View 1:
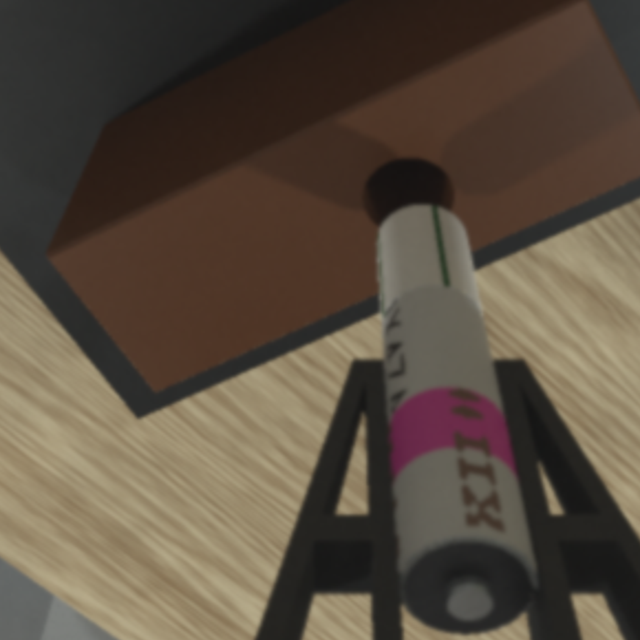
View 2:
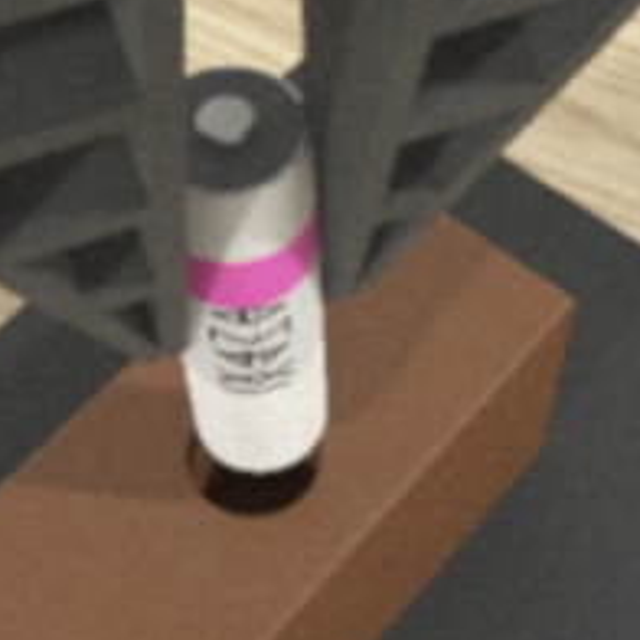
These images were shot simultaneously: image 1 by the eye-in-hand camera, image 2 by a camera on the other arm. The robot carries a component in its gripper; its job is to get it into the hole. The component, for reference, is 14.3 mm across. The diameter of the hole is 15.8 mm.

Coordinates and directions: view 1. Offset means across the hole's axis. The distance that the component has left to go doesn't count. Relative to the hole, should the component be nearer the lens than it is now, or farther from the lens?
Nearer
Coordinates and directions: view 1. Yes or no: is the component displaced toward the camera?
No
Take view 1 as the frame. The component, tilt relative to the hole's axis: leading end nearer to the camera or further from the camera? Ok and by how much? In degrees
0 degrees
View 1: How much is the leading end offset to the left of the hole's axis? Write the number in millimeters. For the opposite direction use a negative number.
-1.1
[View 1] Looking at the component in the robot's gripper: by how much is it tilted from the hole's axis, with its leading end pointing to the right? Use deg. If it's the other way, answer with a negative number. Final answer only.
1
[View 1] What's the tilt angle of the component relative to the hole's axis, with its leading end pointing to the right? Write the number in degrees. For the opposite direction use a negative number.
1
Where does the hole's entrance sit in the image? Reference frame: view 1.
(408, 197)
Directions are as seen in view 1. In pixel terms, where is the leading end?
(421, 240)
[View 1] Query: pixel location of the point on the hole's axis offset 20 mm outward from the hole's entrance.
(421, 285)
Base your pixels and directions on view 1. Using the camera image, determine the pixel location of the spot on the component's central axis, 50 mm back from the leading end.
(468, 590)
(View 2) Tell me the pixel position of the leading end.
(261, 413)
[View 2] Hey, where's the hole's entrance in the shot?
(254, 454)
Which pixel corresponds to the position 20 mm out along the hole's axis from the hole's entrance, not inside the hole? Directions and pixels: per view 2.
(245, 367)
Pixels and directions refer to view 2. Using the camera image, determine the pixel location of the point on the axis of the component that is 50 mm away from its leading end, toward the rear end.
(226, 126)
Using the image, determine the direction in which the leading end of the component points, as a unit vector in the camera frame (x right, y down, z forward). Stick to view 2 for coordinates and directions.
[0.03, 0.56, 0.83]
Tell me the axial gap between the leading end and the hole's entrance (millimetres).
10.1 mm
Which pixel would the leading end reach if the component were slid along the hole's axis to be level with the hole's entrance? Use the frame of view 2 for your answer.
(264, 455)
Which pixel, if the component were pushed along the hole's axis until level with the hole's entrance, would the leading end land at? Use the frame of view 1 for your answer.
(415, 199)
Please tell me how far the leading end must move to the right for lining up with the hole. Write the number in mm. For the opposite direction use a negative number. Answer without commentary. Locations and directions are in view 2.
-1.2
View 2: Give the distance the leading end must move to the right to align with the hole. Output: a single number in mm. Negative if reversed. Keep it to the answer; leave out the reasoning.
-1.2
